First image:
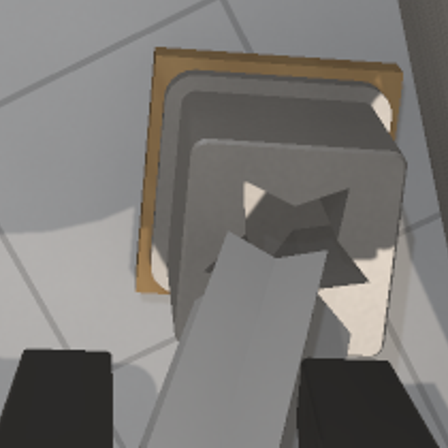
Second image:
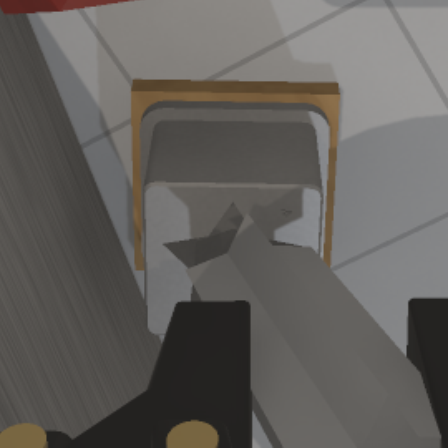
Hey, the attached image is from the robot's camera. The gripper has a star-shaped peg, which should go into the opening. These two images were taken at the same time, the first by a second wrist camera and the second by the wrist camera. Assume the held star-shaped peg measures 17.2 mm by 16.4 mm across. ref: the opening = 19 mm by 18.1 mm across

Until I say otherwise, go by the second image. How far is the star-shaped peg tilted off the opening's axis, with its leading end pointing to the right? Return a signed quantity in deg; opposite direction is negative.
-17
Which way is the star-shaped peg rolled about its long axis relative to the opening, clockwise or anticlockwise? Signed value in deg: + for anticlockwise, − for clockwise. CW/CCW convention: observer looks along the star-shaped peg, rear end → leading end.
2
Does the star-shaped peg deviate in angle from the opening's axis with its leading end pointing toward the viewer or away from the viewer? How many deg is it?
12° away
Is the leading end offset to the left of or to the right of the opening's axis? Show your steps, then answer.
Leading end at (250, 278), opening at (231, 263)
Gap along the axis ≈ 6.1 mm
Pushed straight in, it lands at (250, 249)
Its miss has a component of 18.1 px to the right
Scale that way ≈ 7.32 px/mm
Offset = 18.1 / 7.32 = 2.5 mm
So: right
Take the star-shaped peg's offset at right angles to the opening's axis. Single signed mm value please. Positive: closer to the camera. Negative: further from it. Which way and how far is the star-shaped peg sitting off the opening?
2.4
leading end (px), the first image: (273, 296)
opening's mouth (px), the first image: (289, 251)
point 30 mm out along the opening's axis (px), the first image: (340, 403)
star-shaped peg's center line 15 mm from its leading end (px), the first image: (244, 392)
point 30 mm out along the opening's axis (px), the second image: (227, 436)
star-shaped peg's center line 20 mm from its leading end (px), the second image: (303, 355)
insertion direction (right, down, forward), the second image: [0.00, -0.35, 0.94]
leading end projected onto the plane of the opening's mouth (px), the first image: (265, 270)
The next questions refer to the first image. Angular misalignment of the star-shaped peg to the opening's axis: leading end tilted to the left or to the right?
right
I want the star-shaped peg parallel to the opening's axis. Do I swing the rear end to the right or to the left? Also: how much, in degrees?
20° right
